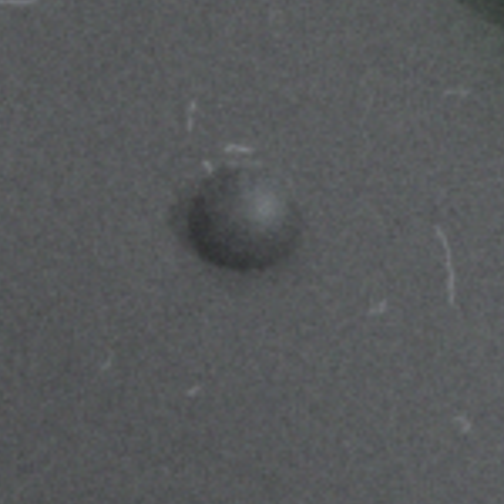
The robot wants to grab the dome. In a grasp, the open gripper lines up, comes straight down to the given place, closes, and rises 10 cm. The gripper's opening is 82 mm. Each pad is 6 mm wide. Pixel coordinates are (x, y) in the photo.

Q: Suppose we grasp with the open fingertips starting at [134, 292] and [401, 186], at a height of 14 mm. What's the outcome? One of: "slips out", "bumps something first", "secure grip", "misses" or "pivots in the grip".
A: misses
